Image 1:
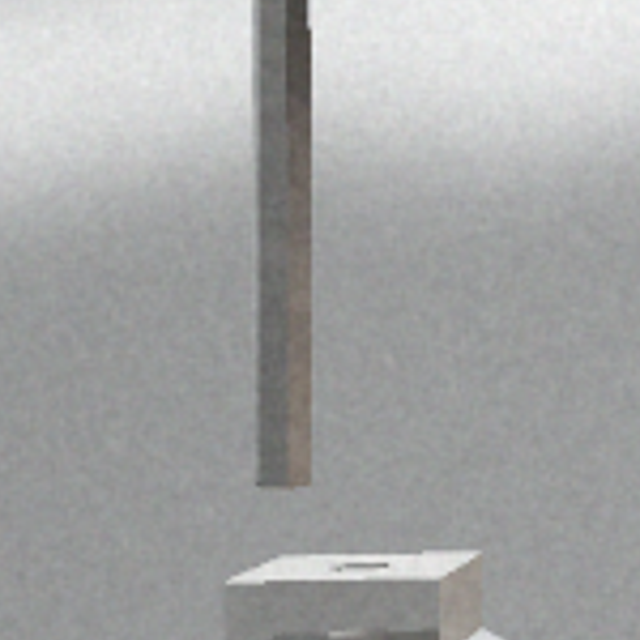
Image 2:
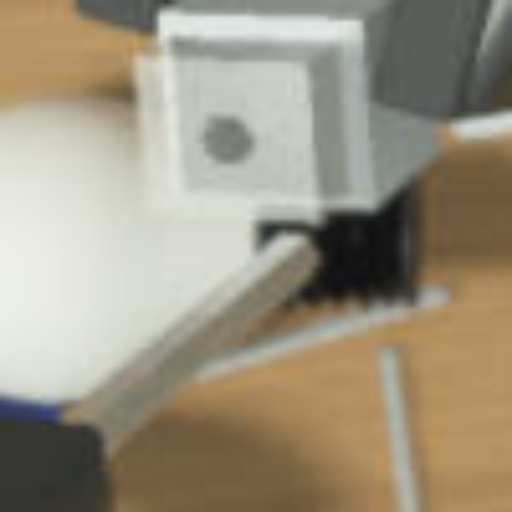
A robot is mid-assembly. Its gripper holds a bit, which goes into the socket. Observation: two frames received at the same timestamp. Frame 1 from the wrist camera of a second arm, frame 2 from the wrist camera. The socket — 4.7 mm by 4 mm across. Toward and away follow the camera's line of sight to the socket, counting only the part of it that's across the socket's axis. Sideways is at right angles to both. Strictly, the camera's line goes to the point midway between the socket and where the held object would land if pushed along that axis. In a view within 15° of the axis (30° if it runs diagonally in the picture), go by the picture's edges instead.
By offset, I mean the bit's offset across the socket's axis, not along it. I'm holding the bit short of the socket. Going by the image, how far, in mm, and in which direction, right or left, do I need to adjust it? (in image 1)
5 mm, right

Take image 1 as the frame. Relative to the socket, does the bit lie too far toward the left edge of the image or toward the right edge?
It lies too far toward the left edge.

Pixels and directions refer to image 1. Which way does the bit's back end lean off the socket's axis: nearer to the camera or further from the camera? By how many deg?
0°

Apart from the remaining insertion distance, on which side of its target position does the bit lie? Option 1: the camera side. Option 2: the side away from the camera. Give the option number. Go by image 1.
2

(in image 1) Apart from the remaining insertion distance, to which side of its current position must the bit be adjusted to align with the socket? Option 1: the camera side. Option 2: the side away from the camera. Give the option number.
1
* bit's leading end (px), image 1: [282, 486]
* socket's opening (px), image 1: [359, 566]
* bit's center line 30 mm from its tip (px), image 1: [281, 94]
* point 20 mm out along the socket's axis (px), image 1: [360, 297]
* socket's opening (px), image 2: [227, 140]
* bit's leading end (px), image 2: [295, 255]
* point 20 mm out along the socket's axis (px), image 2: [104, 227]
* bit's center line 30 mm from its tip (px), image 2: [111, 412]
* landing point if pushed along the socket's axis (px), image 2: [323, 231]
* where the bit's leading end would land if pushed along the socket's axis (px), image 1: [282, 554]
